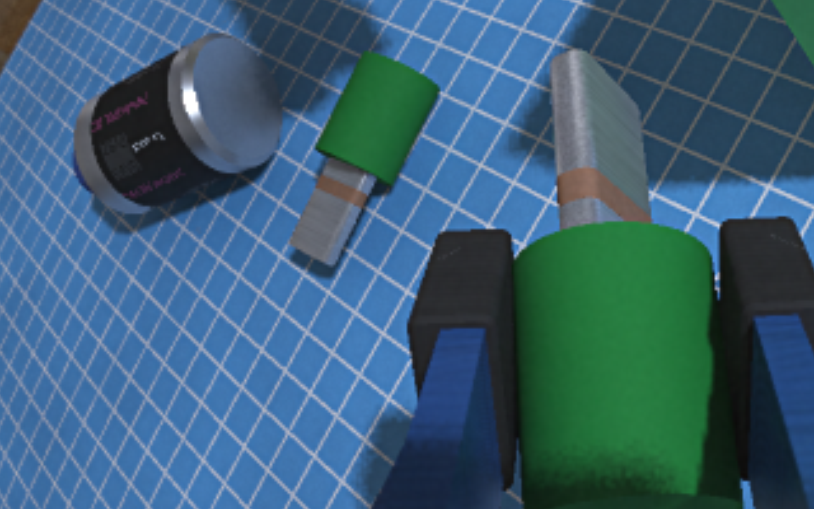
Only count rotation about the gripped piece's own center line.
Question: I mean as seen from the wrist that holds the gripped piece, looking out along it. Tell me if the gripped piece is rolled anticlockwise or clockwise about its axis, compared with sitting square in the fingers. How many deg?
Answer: 26.2° anticlockwise
